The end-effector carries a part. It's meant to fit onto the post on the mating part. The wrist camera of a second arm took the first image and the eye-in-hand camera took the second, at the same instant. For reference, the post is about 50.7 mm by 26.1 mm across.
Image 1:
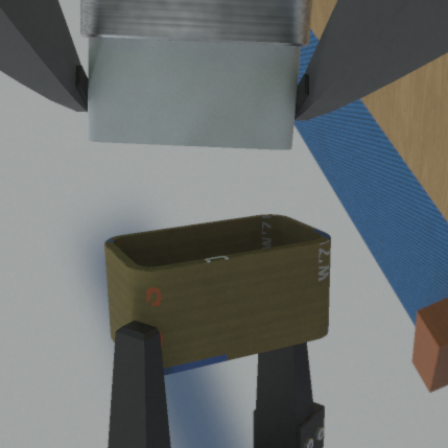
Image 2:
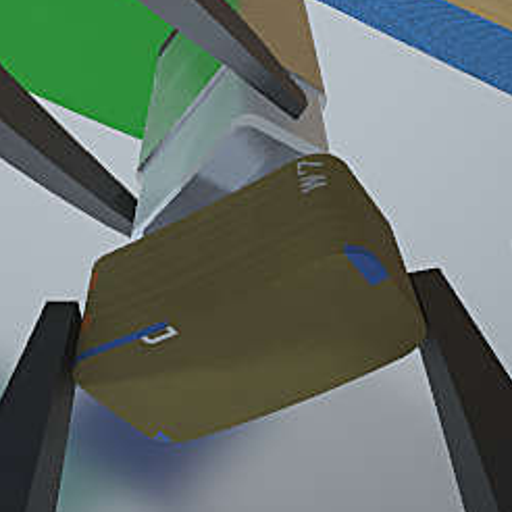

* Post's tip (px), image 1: (189, 139)
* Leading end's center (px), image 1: (217, 238)
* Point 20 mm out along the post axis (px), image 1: (186, 212)
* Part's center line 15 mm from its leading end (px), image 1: (218, 290)
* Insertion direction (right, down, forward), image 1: [0.04, -0.97, -0.25]
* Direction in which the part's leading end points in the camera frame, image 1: [-0.03, -0.97, -0.26]
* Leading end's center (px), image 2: (241, 260)
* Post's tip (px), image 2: (227, 204)
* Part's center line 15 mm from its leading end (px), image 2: (244, 314)
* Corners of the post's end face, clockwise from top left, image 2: (244, 107), (338, 158), (211, 280), (125, 240)
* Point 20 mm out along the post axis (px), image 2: (225, 265)
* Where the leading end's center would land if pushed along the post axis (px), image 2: (240, 178)
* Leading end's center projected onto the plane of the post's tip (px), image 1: (222, 141)

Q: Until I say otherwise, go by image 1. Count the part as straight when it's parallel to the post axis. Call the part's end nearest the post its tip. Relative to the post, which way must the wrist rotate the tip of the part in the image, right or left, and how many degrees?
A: Right, 4 degrees

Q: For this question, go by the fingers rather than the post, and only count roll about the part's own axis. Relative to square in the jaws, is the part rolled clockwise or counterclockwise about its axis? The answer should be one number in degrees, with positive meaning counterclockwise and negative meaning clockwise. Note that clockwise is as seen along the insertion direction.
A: 29

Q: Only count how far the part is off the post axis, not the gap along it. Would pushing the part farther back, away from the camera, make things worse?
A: No

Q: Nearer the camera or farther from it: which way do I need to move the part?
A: Farther from it.

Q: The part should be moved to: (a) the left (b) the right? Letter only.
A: a

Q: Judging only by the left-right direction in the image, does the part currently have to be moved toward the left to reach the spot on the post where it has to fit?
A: Yes

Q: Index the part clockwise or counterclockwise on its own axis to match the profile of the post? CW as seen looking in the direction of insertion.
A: Counterclockwise

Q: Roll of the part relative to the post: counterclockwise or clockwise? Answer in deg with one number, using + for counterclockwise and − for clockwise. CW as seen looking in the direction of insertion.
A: -23

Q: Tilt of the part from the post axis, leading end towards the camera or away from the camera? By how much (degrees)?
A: 0°

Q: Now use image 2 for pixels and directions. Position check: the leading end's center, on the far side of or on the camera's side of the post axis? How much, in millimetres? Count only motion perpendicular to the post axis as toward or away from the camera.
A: 8 mm to the camera's side

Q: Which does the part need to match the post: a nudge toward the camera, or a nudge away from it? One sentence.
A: It needs a nudge away from the camera.

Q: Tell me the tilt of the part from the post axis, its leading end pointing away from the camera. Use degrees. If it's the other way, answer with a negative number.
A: 3

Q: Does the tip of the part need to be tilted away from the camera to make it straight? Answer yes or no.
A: no
